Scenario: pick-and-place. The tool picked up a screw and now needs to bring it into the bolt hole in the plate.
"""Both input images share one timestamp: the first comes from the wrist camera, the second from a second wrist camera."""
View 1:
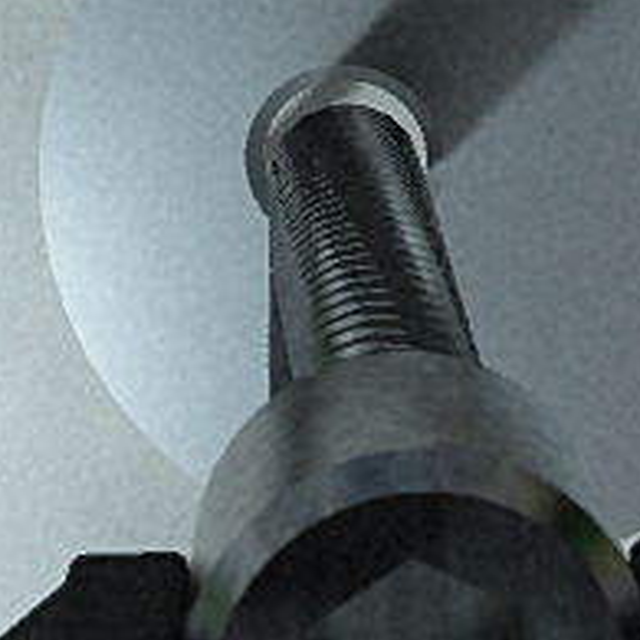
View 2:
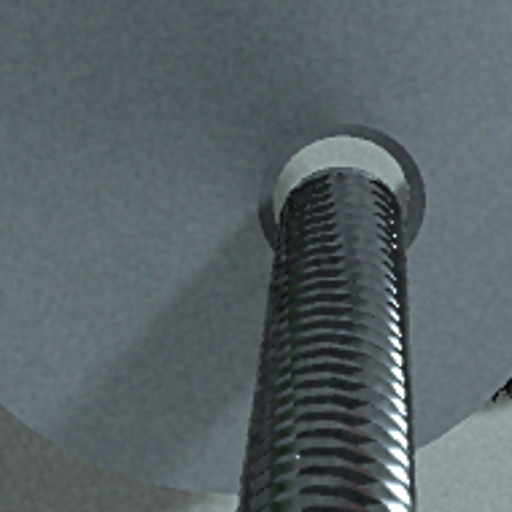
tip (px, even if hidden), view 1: (345,174)
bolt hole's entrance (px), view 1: (344,160)
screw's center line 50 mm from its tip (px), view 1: (371,353)
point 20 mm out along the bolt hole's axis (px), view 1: (328,235)
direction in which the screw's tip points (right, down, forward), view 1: [-0.07, -0.10, 0.99]
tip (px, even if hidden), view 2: (341,221)
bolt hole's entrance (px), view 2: (342,204)
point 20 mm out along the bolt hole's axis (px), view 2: (358,263)
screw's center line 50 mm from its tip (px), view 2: (329,456)
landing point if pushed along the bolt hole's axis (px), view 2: (338,207)
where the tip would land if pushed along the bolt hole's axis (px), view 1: (349,157)
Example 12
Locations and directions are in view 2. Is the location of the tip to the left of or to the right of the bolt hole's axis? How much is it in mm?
left, 0.6 mm
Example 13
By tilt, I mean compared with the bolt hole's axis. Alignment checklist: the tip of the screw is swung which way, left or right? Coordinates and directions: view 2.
right
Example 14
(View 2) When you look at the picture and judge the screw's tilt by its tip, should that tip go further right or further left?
The tip should go further left.
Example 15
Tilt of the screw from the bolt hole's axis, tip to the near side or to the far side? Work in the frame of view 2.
near side
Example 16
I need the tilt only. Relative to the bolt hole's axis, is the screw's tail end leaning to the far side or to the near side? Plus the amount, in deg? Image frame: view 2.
far side, 4°
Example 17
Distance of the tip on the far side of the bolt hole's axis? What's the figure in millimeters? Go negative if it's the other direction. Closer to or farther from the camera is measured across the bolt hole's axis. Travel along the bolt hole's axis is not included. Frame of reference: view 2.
0.3
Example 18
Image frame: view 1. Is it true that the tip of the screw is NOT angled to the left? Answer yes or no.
no
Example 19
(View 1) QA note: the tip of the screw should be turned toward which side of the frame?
Right
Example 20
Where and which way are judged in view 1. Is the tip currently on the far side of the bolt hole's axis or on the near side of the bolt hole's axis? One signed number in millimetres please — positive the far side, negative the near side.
-0.5
